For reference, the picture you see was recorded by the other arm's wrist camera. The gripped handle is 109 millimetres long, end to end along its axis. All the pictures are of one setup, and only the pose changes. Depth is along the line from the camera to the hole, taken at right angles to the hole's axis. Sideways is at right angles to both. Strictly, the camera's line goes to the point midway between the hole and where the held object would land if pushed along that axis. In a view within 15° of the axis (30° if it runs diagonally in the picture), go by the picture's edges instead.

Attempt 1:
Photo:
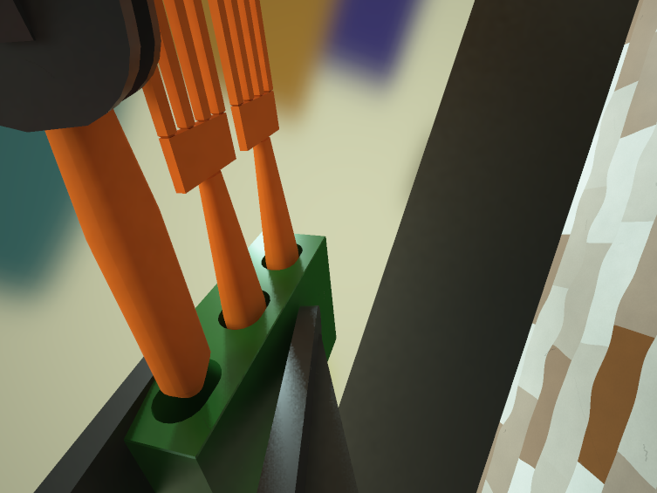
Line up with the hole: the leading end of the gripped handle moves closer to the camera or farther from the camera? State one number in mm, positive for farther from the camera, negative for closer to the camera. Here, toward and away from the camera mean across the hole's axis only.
1.3
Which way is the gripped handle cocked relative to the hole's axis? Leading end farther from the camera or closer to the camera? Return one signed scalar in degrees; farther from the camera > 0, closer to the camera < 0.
0
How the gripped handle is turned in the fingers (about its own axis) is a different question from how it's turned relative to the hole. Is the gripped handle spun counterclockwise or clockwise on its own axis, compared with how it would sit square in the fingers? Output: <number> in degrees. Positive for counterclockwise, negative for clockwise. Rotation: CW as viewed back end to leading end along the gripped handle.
-8
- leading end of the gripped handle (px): (192, 381)
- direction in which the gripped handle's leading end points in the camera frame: [0.06, 0.85, 0.52]
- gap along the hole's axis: 2.5 mm

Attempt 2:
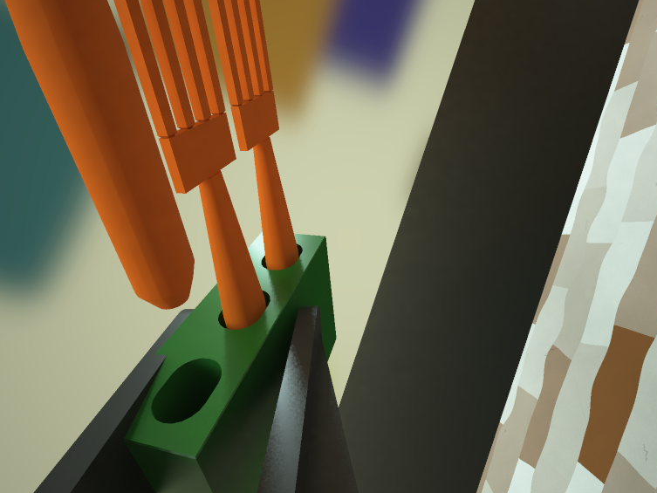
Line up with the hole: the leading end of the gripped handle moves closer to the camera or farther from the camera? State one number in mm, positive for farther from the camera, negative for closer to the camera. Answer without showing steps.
4.8
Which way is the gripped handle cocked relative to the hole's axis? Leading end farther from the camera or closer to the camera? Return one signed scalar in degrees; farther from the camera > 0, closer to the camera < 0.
1
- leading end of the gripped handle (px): (173, 293)
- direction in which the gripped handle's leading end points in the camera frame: [0.04, 0.84, 0.54]
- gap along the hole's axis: 25.4 mm

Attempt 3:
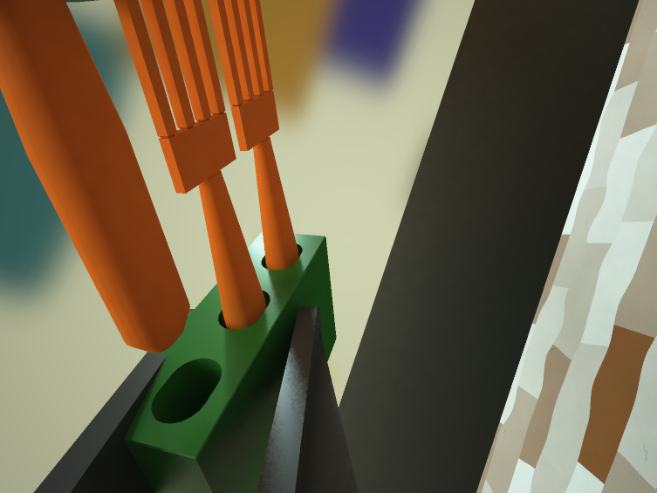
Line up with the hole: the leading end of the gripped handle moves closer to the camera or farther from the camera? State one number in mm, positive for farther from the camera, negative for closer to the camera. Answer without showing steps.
0.0
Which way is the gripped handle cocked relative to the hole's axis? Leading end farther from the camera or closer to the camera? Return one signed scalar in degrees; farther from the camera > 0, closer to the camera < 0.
0
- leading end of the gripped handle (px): (165, 337)
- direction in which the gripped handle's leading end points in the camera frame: [0.06, 0.85, 0.52]
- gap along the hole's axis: 14.1 mm

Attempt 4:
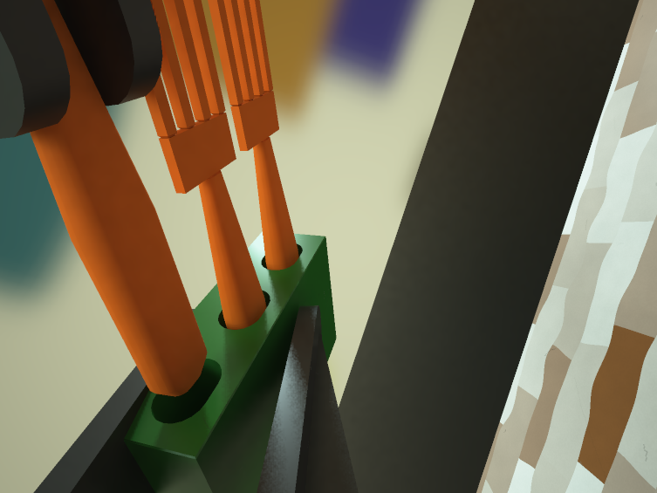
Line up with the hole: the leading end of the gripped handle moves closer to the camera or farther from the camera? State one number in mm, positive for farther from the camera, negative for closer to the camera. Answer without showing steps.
-0.4
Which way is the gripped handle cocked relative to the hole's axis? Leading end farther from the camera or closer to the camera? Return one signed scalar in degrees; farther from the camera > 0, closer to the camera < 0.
0
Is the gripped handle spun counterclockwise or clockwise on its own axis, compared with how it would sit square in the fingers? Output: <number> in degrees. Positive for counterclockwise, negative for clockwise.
0
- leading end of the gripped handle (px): (184, 380)
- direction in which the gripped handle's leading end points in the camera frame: [0.06, 0.85, 0.52]
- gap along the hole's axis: 2.0 mm

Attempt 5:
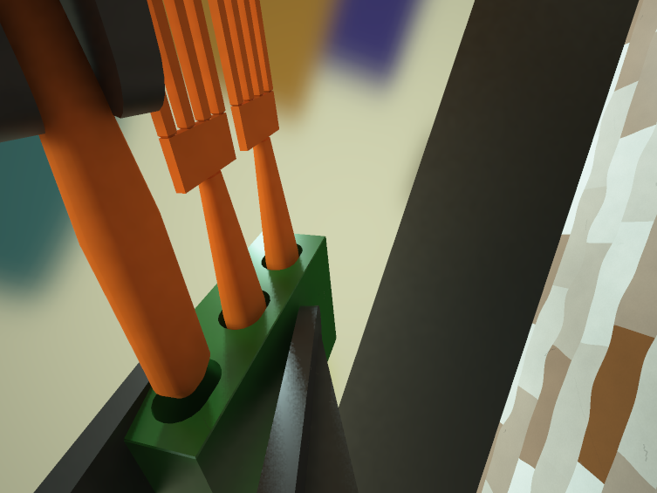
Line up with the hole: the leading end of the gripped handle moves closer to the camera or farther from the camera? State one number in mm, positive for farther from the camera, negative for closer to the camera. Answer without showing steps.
-0.3
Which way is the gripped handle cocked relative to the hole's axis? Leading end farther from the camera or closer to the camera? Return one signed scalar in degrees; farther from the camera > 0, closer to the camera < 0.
0
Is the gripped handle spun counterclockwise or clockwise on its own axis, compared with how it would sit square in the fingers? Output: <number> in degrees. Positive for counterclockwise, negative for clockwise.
31
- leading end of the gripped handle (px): (188, 382)
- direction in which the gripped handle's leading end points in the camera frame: [0.06, 0.85, 0.52]
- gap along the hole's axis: 1.1 mm

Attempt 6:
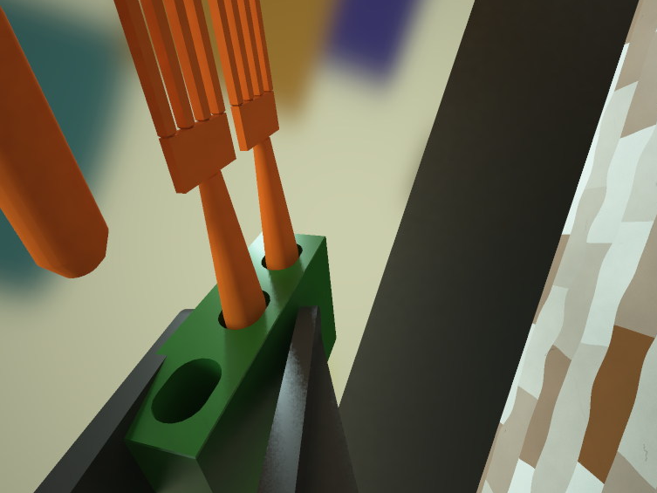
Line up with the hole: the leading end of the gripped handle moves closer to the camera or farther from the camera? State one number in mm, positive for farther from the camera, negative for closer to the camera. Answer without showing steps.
-8.5
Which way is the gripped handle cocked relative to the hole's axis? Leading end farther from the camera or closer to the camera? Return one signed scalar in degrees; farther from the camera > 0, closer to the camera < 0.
1
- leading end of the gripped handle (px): (85, 264)
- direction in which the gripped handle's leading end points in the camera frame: [0.06, 0.84, 0.54]
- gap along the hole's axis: 28.7 mm

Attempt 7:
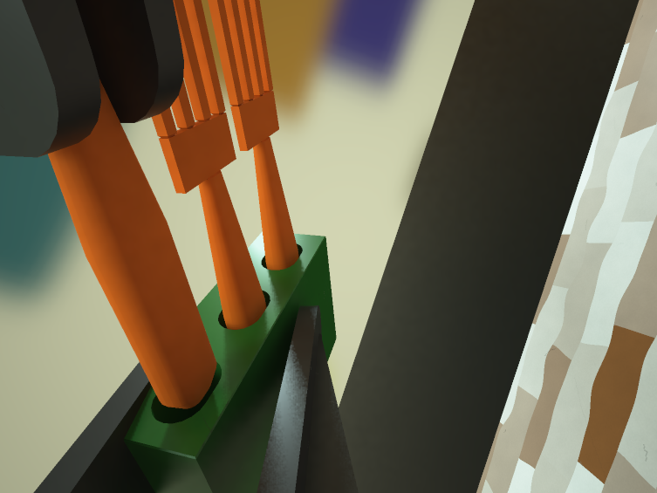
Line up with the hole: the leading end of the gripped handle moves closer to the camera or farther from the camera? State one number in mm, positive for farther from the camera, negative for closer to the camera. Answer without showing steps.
1.9
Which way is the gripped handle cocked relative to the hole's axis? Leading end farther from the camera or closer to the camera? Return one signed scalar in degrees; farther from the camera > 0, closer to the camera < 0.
0
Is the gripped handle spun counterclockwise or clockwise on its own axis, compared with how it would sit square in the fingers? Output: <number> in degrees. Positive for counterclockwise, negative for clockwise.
0
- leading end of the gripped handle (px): (194, 391)
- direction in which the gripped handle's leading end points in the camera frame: [0.06, 0.85, 0.52]
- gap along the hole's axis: 0.2 mm

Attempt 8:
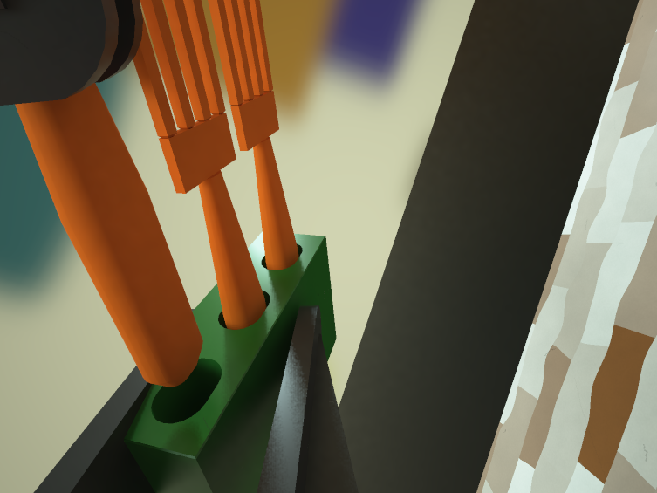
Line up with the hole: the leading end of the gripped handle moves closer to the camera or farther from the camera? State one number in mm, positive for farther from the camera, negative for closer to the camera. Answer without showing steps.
-0.1
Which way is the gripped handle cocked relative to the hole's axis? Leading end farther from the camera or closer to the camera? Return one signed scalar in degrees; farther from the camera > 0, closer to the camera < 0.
0
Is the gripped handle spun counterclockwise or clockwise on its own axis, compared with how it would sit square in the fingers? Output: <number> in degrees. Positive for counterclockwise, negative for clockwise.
-29
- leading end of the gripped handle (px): (180, 370)
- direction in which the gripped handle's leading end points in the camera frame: [0.06, 0.85, 0.52]
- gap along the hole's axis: 5.0 mm
